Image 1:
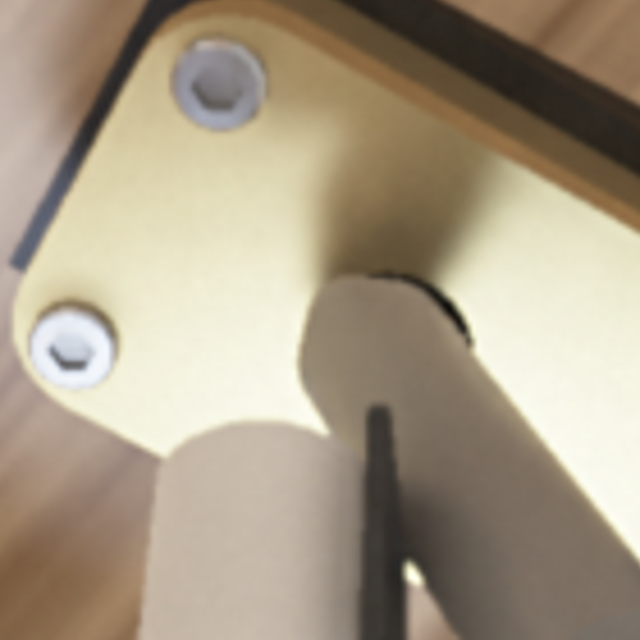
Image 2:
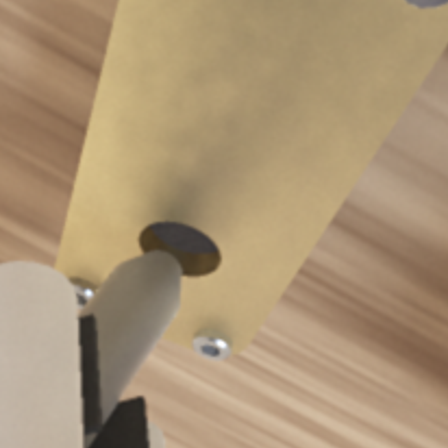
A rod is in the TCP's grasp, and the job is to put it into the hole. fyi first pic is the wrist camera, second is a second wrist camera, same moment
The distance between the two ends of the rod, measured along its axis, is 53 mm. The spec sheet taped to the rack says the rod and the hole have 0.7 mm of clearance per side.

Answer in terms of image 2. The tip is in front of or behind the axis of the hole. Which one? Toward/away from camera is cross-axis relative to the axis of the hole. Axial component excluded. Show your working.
Image 2: tip at (161, 268), hole at (179, 250)
Image 1: tip at (346, 316), hole at (390, 351)
Let g be the gap along the axis, d the offset away from image 2's camera, and s the offset to the right in image 2
s ≈ -1.5 mm
In image 2 it looks 3.6 mm out along the axis: 0.81 g + 0.58 d = 3.6
In image 1 it looks -3.5 mm across the axis (right is positive): -0.93 d - 0.37 s = -3.5
Solving: g = 1.3 mm, d = 4.4 mm
Final answer: behind

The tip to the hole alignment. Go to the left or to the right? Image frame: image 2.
right

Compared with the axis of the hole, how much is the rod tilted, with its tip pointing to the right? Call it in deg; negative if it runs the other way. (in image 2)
10

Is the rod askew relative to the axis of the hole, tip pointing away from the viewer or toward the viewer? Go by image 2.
away
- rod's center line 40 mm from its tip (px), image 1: (535, 581)
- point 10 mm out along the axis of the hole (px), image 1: (383, 411)
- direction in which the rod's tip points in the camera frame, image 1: [-0.36, -0.48, 0.80]
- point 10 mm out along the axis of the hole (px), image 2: (159, 302)
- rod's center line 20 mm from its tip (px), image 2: (108, 341)
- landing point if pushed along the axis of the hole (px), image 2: (164, 262)
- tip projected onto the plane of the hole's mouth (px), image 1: (347, 309)

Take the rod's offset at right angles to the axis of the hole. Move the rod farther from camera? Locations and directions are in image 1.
Yes

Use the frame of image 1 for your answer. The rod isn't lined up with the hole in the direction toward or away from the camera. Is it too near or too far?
Too near
